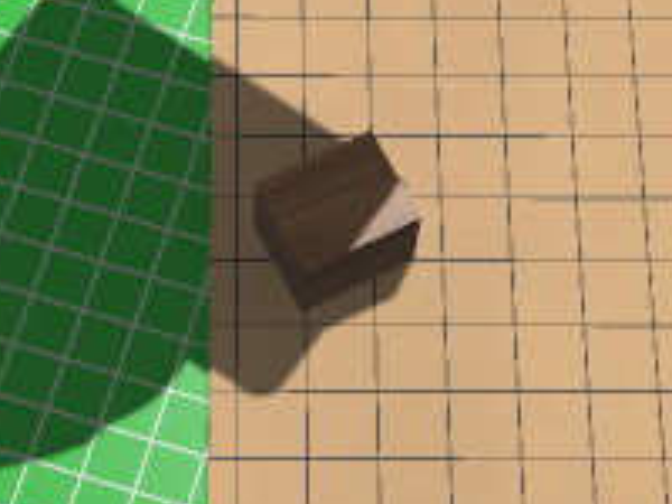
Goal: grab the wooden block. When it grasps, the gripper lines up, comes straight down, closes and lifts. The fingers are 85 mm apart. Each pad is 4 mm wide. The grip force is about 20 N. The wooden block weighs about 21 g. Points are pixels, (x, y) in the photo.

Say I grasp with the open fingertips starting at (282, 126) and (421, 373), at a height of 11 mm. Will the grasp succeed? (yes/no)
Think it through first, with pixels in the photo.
Way in: clear.
The fingers overlap it by 20 mm from their tips.
Width at the pads: 29 mm
Once gripped, the pads press on it head-on.
Weight: about 21 g
Center of mass: (335, 222), 1 mm horizontally from the middle of where it's gripped
The pads can hold that.
Answer: yes
